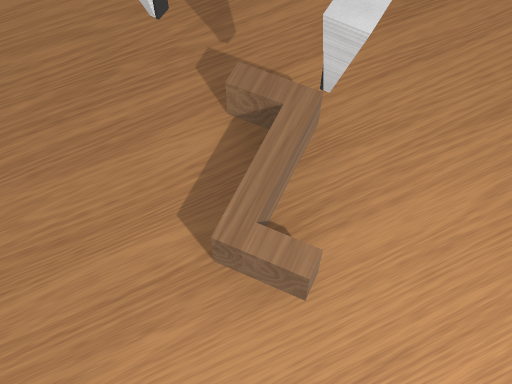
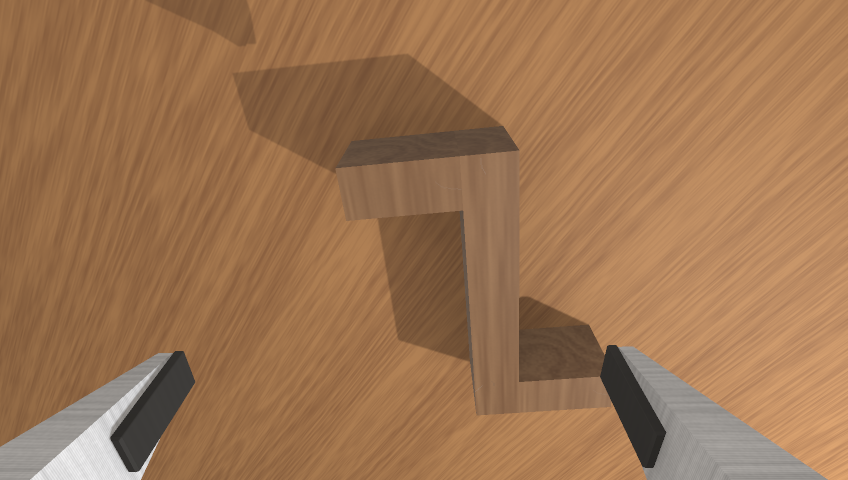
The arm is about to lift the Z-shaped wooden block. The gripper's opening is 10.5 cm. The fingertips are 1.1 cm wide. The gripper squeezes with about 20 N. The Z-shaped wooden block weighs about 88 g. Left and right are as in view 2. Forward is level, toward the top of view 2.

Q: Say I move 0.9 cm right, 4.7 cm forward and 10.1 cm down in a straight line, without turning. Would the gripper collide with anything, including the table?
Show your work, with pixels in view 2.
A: Path of the gripper's tip: (394, 363) to (429, 101)
Height above the table: 9.3 cm to -0.8 cm
After 10.3 cm, a finger hits the table at (562, 98).
Answer: Yes.
